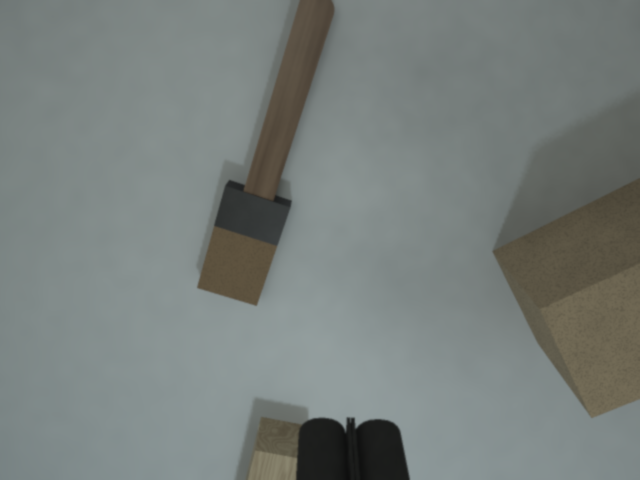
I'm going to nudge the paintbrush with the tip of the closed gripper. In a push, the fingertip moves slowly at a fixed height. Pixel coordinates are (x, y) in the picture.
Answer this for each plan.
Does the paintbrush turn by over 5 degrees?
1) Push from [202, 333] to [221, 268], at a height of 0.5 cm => No.
